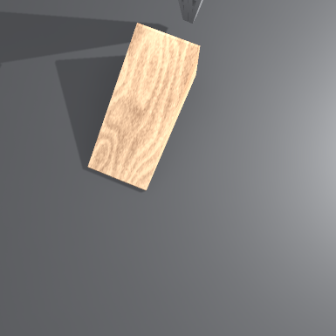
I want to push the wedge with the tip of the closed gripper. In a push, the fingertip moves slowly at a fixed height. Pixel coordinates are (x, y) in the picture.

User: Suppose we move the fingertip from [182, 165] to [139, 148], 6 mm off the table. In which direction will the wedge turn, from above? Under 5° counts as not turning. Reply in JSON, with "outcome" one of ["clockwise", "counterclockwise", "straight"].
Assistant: {"outcome": "clockwise"}
